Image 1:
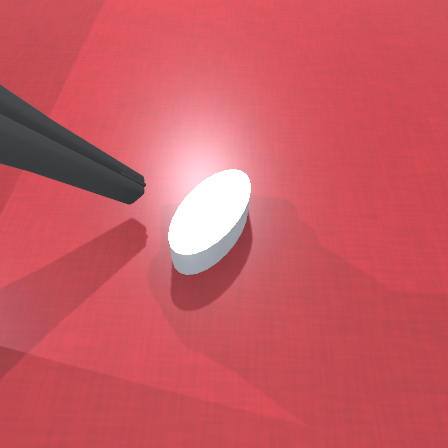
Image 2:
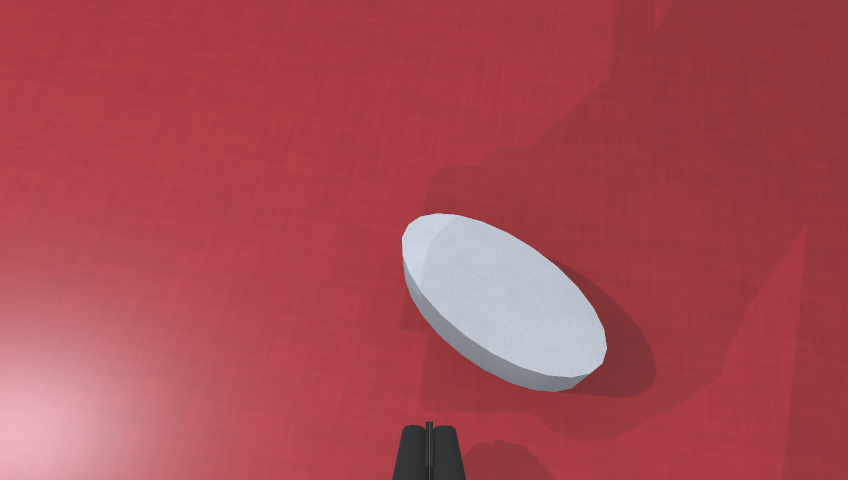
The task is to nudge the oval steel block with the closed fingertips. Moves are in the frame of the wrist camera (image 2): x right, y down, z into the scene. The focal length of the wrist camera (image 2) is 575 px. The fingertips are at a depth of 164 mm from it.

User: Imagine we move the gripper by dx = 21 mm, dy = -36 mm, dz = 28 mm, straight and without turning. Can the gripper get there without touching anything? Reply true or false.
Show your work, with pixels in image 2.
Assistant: Path of the gripper's tip: (429, 444) to (491, 308)
Height above the table: 19 mm to 8 mm
After 27 mm, a finger hits the oval steel block at (485, 350).
Answer: false
